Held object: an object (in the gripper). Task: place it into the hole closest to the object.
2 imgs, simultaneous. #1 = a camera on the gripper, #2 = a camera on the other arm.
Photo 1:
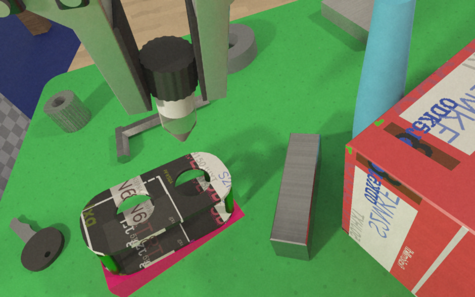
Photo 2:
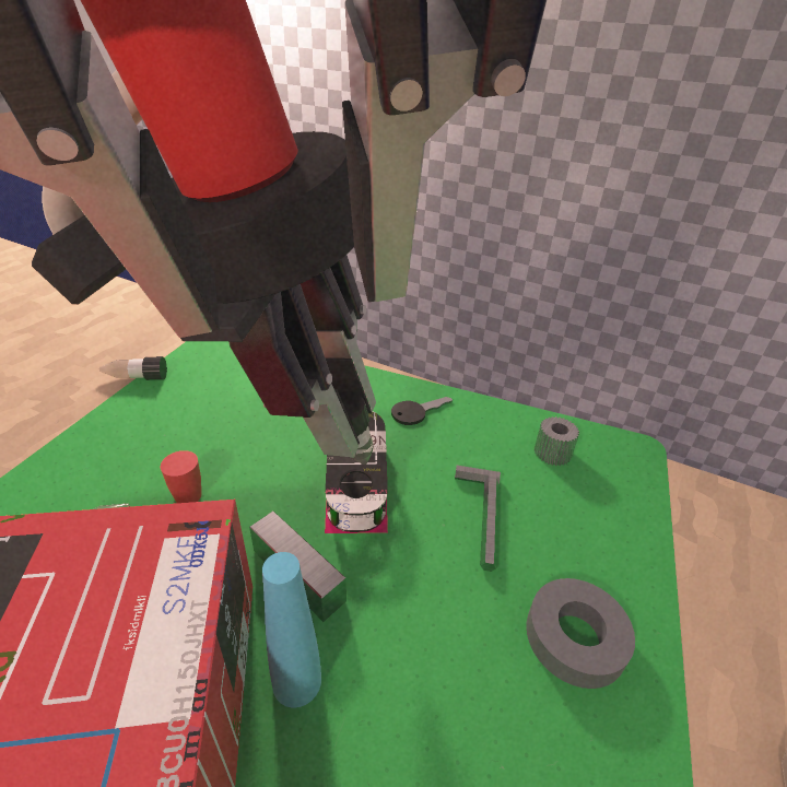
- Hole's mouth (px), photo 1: (192, 180)
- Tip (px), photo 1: (182, 138)
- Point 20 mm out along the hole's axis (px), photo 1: (185, 154)
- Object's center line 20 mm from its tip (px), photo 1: (177, 110)
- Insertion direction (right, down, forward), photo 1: [0.05, 0.70, 0.72]
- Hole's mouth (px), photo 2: (356, 483)
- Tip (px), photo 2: (364, 461)
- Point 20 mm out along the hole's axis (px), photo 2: (356, 465)
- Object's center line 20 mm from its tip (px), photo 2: (357, 441)
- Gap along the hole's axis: 25.9 mm
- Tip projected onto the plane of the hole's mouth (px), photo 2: (363, 485)
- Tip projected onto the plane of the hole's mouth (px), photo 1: (191, 173)
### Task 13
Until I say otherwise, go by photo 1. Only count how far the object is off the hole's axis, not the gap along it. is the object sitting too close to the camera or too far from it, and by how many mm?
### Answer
too far from the camera, 4.6 mm
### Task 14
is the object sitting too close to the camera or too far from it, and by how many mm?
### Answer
too far from the camera, 4.6 mm
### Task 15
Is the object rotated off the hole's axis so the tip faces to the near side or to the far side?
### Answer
Far side
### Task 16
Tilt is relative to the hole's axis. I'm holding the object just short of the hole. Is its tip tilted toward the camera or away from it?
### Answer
Away from the camera.
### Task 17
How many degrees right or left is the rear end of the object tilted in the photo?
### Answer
2° right.
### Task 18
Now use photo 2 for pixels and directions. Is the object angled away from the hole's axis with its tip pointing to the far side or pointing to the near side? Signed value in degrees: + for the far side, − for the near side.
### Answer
-1
